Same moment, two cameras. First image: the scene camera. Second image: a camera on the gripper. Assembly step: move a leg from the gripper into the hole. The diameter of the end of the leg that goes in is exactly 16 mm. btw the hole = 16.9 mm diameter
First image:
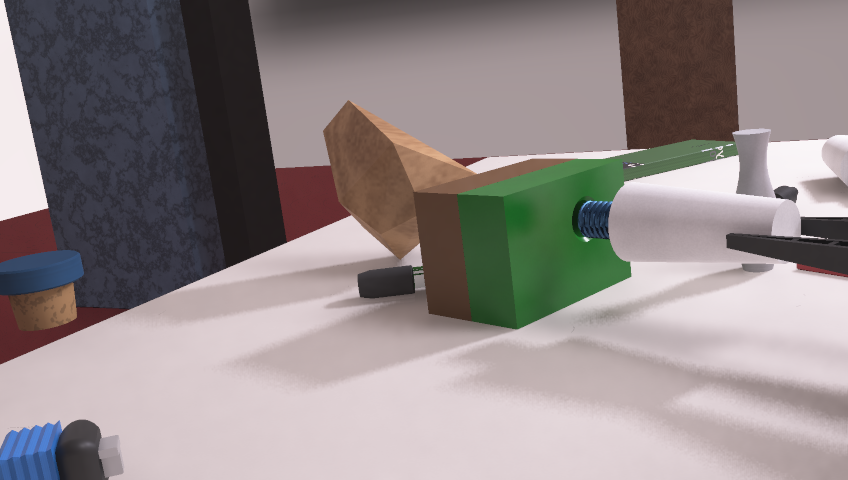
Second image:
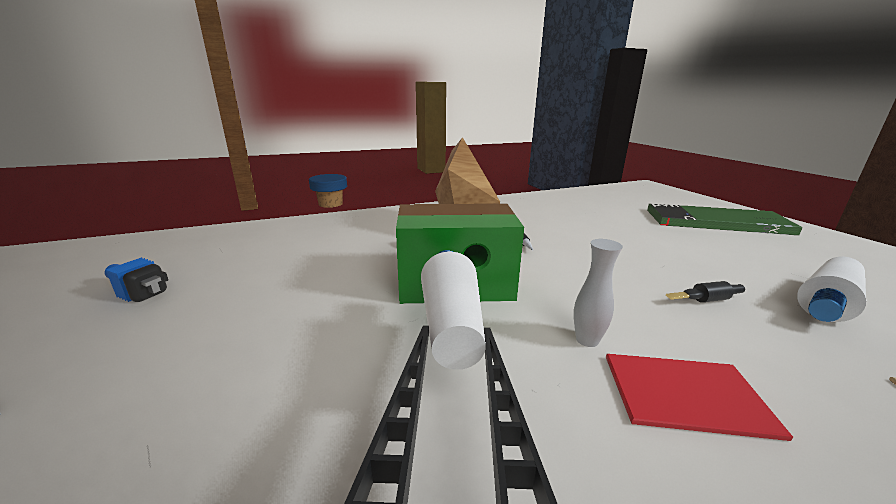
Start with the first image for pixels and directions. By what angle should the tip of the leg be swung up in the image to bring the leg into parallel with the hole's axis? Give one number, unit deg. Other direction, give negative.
0
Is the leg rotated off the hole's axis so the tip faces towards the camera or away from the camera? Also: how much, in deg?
0°
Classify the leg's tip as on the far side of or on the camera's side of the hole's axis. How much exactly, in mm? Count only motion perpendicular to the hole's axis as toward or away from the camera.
21.8 mm to the camera's side
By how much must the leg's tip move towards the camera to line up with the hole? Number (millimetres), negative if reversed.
-21.8
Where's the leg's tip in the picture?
(588, 219)
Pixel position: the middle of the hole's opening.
(586, 219)
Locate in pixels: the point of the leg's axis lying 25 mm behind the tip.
(639, 222)
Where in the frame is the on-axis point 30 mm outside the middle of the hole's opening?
(643, 222)
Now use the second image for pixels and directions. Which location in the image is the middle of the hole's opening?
(475, 257)
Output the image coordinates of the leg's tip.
(446, 261)
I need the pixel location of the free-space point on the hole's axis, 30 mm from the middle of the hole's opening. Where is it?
(482, 278)
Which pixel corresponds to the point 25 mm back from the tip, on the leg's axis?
(449, 279)
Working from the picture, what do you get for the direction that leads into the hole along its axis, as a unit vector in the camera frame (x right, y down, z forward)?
[-0.07, -0.41, 0.91]
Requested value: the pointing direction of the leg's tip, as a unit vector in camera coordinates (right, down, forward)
[-0.06, -0.41, 0.91]
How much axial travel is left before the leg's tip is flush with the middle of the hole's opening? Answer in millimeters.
17.1 mm
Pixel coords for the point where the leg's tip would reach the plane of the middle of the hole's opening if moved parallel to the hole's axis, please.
(444, 250)
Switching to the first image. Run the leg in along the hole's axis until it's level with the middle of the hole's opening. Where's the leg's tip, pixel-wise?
(555, 216)
